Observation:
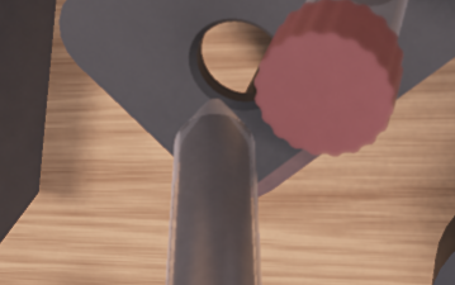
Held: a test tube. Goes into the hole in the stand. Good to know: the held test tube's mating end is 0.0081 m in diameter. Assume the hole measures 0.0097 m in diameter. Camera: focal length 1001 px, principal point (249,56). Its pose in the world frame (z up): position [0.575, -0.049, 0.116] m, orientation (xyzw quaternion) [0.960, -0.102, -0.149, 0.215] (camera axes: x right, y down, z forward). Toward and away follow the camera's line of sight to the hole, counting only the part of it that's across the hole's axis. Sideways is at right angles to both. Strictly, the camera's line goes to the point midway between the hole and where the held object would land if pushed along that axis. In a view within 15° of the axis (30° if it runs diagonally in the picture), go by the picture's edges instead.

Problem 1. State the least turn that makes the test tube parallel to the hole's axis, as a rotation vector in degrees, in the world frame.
[-8, -14, 0]
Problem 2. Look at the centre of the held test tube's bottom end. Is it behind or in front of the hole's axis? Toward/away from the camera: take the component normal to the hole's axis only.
behind
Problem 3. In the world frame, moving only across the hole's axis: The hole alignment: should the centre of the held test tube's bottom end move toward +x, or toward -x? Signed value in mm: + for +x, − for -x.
2.7
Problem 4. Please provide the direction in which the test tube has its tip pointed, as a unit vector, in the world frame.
[-0.24, 0.14, -0.96]
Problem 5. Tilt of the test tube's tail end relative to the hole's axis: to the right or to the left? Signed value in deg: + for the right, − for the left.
16
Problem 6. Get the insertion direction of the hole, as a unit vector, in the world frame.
[0.00, 0.00, -1.00]
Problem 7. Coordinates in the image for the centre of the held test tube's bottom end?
(215,106)
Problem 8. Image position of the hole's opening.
(238,65)
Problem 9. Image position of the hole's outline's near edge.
(257,31)
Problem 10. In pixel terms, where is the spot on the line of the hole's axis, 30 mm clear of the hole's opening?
(145,230)
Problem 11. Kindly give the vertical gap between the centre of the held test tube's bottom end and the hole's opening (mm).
3.0 mm
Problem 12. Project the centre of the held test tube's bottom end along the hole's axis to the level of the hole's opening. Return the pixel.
(222,93)
